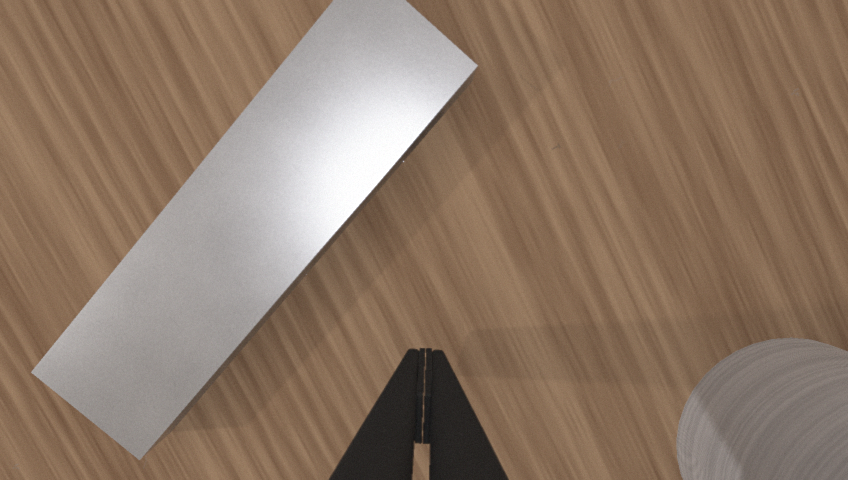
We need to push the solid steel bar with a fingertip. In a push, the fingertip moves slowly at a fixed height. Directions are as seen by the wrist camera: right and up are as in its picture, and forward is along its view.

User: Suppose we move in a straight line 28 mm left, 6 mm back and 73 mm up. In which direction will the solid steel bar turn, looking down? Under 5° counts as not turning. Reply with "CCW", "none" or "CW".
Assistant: CCW
